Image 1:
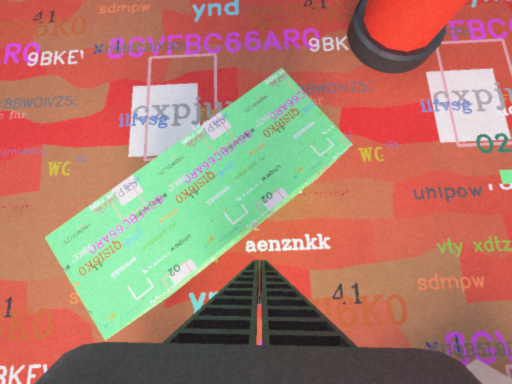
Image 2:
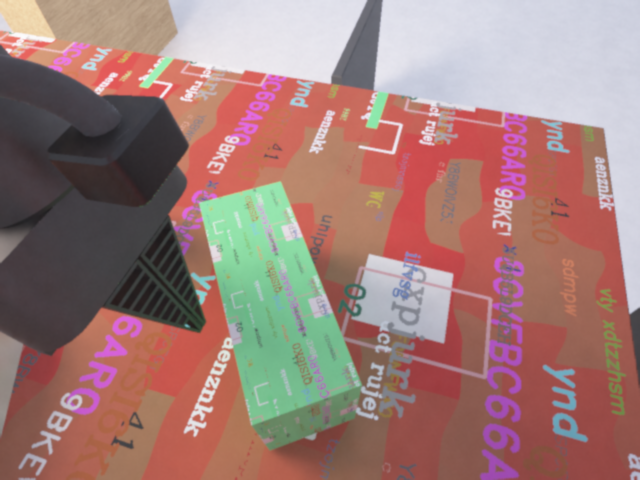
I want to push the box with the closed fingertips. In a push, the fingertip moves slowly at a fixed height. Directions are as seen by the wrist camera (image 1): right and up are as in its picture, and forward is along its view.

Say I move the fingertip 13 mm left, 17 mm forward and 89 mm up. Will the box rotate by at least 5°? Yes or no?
Yes

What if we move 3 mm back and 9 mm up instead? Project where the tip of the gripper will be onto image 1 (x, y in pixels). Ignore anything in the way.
[259, 252]
